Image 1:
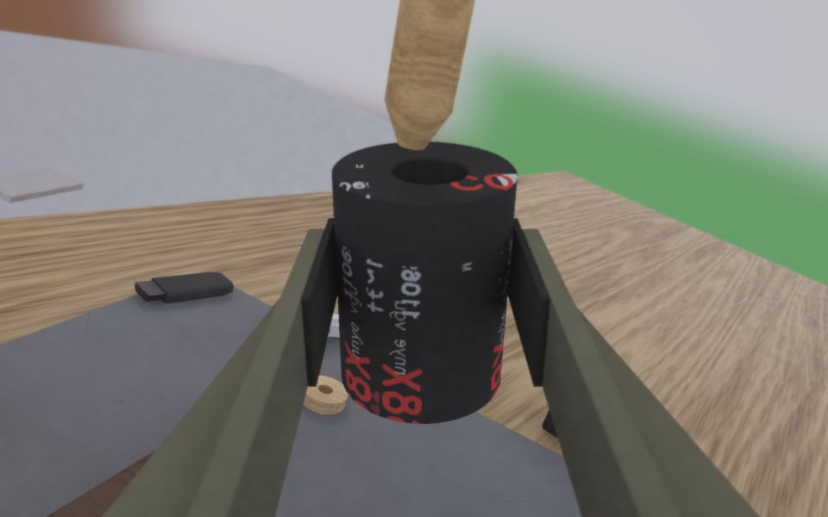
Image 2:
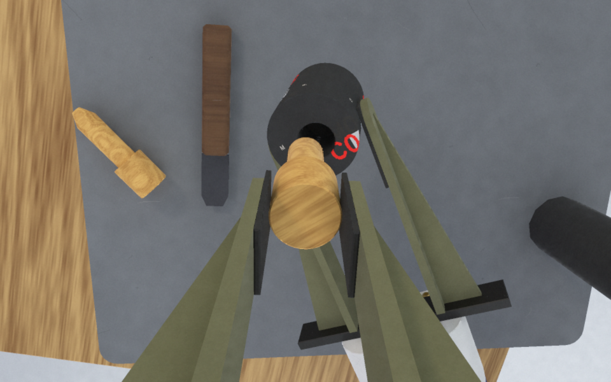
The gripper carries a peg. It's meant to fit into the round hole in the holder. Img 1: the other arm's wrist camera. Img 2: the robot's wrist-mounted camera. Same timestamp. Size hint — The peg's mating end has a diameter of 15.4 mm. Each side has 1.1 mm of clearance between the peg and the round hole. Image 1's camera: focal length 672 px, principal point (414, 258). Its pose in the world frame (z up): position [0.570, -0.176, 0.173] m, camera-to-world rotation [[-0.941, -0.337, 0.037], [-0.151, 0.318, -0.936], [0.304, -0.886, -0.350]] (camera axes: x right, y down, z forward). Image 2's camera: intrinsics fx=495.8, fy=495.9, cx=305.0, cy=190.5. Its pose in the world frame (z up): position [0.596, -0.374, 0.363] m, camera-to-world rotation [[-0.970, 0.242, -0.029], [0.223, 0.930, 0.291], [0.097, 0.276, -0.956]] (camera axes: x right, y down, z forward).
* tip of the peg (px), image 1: (411, 145)
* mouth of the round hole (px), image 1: (429, 170)
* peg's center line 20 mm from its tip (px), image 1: (427, 55)
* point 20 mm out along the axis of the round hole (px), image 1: (431, 82)
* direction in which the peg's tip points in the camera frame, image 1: [-0.17, 0.89, 0.42]
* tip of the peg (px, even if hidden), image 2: (305, 148)
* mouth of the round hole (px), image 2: (316, 141)
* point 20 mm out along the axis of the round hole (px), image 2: (310, 158)
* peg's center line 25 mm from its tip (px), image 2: (305, 166)
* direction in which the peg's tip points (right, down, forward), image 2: [0.00, -0.38, 0.92]
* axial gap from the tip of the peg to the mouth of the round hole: 5.8 mm
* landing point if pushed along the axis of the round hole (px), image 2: (307, 143)
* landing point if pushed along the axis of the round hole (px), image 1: (411, 169)

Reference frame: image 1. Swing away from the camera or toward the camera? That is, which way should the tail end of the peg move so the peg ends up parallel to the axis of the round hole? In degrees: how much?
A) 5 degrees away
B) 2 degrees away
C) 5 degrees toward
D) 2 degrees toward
D

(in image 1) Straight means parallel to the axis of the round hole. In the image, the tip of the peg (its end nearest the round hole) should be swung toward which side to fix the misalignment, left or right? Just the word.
right

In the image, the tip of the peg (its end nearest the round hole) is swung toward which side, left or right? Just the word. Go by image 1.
left

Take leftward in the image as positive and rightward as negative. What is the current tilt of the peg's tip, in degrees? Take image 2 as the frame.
6°
